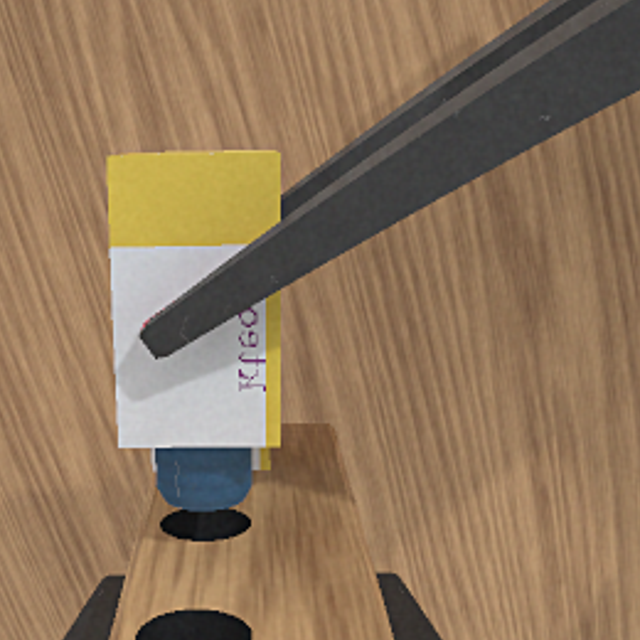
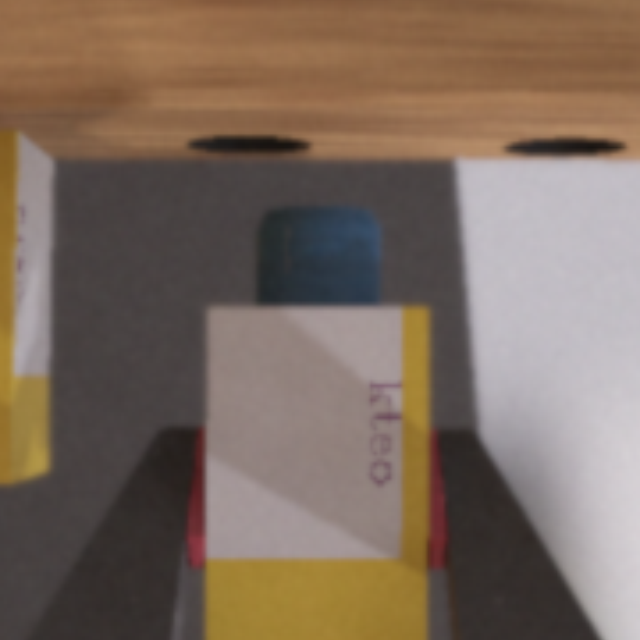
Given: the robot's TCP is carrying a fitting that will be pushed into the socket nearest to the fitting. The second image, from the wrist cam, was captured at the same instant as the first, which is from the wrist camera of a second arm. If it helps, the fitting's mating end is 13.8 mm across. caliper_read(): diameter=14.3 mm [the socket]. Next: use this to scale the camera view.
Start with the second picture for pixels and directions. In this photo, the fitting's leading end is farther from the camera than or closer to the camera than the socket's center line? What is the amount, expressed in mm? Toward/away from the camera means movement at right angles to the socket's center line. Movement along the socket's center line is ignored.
0.6 mm closer
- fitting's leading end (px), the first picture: [204, 495]
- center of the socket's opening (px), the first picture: [205, 523]
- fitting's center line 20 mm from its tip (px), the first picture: [201, 360]
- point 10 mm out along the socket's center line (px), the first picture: [204, 462]
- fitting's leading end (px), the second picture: [319, 212]
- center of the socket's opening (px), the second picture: [249, 145]
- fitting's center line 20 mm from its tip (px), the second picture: [318, 392]
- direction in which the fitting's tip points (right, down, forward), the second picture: [0.01, -1.00, 0.08]
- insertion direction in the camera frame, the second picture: [0.01, -1.00, 0.08]
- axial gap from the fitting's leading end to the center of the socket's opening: 7.6 mm
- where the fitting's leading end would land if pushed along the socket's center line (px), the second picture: [319, 144]
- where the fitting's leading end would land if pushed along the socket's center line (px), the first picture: [206, 543]
